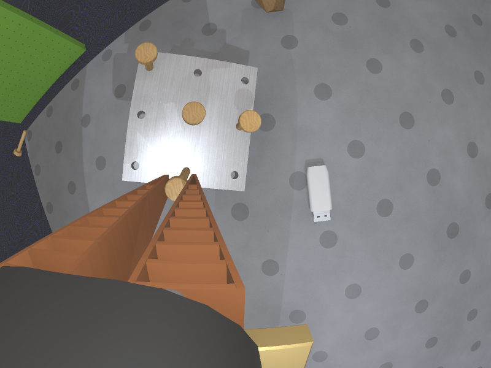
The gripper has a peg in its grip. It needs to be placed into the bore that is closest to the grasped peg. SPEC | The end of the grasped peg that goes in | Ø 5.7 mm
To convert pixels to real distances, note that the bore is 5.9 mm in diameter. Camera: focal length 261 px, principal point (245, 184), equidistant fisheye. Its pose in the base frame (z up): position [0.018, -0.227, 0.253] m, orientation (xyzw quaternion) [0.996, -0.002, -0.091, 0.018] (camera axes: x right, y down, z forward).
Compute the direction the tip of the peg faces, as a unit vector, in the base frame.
[-0.25, 0.29, -0.93]

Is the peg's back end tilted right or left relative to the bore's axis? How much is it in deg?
10 deg left

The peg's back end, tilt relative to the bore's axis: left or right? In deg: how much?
10 deg left

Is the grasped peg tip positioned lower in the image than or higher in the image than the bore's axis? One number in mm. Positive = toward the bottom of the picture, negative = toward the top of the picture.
0.6

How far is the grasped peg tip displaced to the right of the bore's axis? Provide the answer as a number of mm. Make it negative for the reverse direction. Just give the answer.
0.7

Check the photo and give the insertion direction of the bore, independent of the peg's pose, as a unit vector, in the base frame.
[-0.44, 0.05, -0.90]

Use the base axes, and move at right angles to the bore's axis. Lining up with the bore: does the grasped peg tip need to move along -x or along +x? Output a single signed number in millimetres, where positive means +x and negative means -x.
-0.6

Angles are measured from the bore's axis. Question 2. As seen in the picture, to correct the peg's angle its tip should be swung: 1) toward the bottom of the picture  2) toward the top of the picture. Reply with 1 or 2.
1

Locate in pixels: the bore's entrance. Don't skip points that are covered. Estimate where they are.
(185, 170)

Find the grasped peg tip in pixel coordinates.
(186, 171)

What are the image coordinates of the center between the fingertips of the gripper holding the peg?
(180, 183)

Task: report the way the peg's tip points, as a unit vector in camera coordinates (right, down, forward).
[-0.08, -0.32, 0.94]

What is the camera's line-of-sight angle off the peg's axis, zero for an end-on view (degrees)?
18

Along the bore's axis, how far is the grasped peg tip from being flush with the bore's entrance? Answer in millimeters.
Unclear when looking along the axis: roughly 0 to 11 mm. A look from the side would help.

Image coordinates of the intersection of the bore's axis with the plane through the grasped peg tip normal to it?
(185, 170)

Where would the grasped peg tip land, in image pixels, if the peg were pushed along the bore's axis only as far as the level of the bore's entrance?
(186, 171)

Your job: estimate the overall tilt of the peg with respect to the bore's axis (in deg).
17
